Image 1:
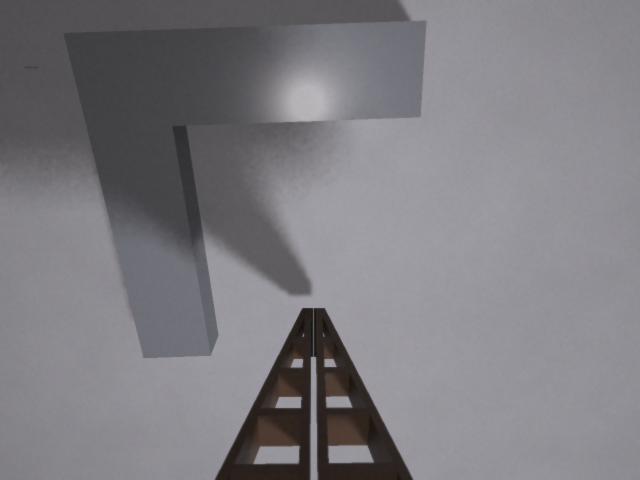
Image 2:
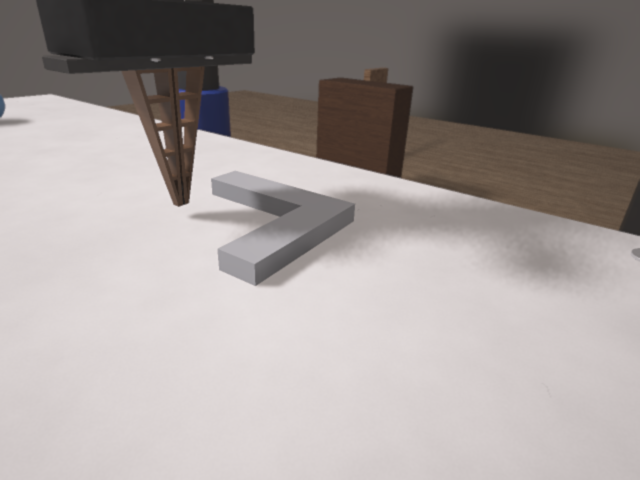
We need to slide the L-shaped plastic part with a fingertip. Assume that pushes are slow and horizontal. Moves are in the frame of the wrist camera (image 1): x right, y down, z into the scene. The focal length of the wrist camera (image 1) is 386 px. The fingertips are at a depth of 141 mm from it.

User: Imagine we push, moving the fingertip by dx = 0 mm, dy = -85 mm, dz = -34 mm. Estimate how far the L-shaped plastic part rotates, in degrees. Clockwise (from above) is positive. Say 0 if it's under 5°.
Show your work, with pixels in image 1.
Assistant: The push goes from (313, 314) to (313, 32).
In image 1, it goes mostly up.
The center of mass is at (208, 162).
The push's line passes right of the center of mass.
Pushing up, right of the center of mass, turns it counterclockwise.
Answer: -19
